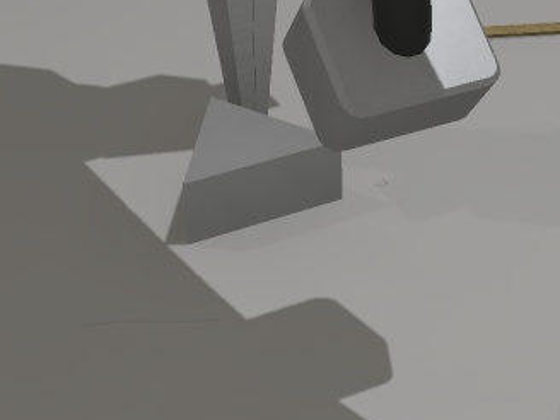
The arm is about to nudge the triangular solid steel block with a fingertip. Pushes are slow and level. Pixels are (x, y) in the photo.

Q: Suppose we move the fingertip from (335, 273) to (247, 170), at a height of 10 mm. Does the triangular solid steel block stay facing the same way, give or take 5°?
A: Yes.
